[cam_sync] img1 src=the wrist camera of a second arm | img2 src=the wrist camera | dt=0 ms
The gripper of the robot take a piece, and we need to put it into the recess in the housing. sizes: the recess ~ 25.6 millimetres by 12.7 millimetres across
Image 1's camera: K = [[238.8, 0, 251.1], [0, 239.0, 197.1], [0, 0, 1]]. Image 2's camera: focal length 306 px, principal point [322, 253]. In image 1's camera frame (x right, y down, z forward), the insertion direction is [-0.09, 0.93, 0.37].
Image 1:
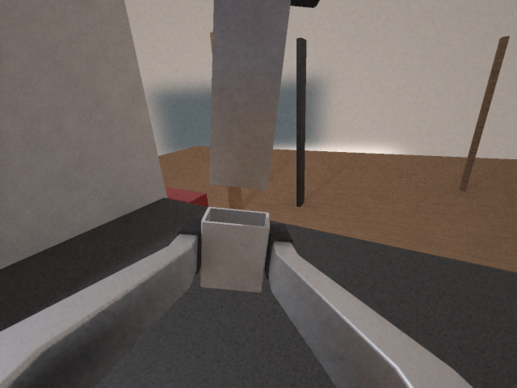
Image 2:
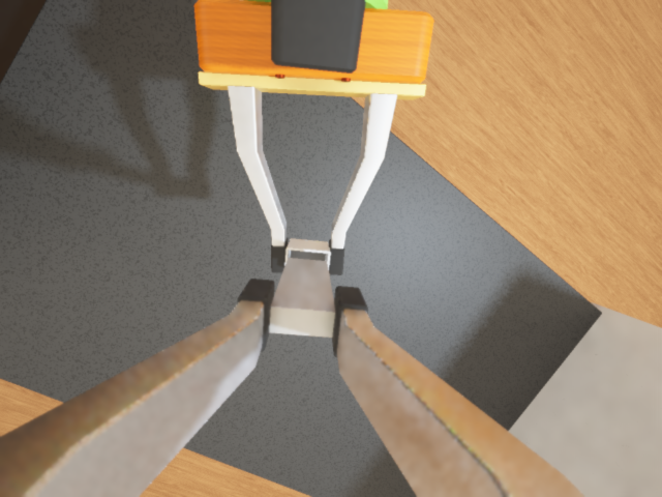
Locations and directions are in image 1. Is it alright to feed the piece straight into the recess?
Yes. It's lined up and straight, so guide it straight in.
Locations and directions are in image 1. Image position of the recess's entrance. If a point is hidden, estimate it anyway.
[237, 216]
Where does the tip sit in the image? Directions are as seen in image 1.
[239, 183]
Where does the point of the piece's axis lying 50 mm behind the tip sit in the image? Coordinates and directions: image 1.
[250, 40]
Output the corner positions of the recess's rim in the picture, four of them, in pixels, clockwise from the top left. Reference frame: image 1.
[210, 208], [266, 213], [266, 226], [204, 220]
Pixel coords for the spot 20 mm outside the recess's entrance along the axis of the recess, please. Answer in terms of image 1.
[240, 172]
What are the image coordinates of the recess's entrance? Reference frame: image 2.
[307, 261]
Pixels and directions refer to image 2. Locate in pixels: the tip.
[306, 267]
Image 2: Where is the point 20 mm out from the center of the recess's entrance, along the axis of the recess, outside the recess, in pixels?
[306, 269]
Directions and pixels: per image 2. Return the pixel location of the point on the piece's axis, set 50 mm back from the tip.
[304, 298]
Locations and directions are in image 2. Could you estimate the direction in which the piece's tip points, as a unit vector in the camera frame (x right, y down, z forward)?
[-0.02, -0.22, 0.97]
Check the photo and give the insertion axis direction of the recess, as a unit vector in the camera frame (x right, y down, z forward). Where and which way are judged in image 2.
[-0.02, -0.22, 0.97]
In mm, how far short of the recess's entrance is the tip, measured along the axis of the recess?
15 mm
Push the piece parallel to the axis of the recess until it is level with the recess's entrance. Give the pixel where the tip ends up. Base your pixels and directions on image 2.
[307, 261]
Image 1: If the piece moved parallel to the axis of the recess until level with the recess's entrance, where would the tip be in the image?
[237, 216]
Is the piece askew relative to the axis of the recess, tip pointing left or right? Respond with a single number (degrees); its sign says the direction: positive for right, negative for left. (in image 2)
0
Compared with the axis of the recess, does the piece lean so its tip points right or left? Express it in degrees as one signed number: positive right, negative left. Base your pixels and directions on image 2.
0
